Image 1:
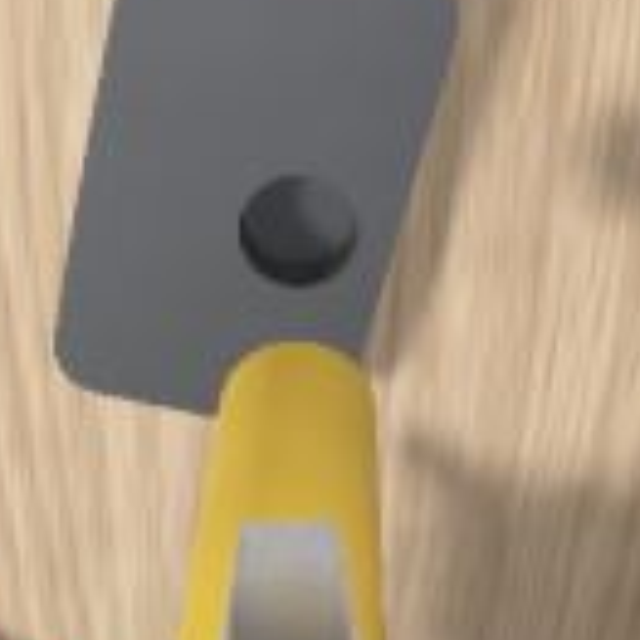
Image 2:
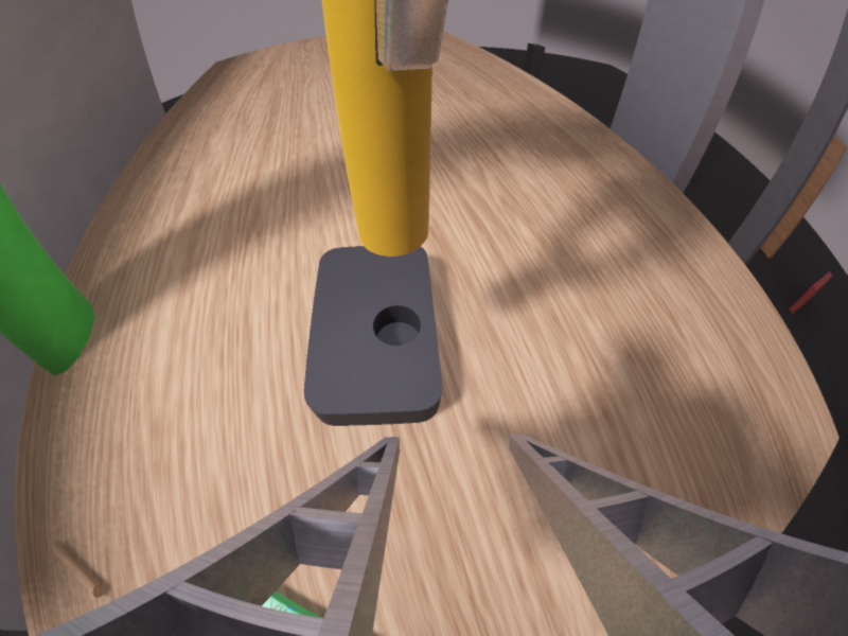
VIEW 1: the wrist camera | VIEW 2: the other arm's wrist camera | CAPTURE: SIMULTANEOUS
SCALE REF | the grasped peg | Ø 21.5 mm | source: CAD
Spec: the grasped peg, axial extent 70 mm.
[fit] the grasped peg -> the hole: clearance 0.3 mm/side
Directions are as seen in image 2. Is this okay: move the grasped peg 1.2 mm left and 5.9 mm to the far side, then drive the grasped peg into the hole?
Not yet. Swing the grasped peg's tail end 2° to the far side, pivoting on its tip. Then make that move, and slide it straight in.
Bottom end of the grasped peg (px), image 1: (297, 411)
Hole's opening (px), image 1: (298, 232)
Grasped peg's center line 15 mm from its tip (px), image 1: (294, 467)
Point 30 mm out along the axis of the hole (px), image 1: (298, 289)
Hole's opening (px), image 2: (396, 324)
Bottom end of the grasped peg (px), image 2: (393, 230)
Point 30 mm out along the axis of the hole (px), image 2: (393, 282)
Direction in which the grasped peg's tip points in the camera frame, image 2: [-0.01, 0.52, 0.85]
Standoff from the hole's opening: 62.1 mm
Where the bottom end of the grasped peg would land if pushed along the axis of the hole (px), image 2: (400, 335)
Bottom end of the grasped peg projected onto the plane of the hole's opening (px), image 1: (298, 263)
